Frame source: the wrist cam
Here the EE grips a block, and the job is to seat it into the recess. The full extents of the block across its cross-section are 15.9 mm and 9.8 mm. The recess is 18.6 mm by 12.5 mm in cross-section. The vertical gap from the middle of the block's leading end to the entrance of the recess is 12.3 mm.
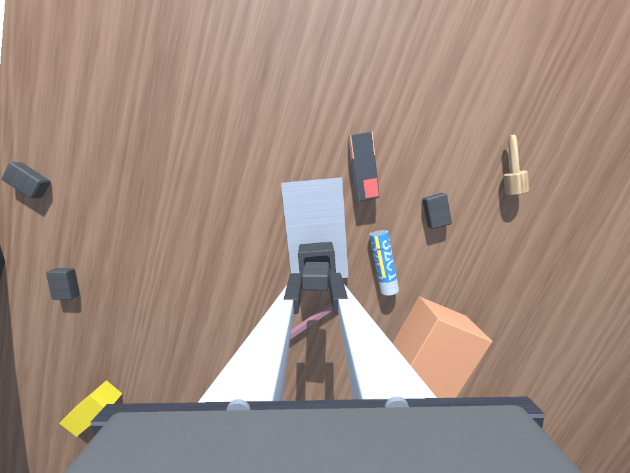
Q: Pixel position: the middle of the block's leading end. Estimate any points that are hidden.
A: (317, 268)
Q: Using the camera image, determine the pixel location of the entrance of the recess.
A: (317, 264)
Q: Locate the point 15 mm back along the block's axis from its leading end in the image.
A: (315, 277)
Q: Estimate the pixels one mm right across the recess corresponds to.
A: 1.4
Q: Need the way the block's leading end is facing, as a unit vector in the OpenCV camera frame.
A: [0.07, -0.24, 0.97]
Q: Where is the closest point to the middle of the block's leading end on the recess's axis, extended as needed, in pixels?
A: (317, 270)
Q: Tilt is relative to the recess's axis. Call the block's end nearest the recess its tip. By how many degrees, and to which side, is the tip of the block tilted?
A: 4° to the right
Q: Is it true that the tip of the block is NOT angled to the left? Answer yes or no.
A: yes
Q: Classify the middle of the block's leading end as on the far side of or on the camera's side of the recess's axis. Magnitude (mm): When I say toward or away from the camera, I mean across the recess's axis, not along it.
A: camera's side, 1.4 mm
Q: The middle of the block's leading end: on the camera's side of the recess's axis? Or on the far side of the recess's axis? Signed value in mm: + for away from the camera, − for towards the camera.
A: -1.4
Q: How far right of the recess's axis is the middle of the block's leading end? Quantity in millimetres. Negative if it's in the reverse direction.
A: 0.0
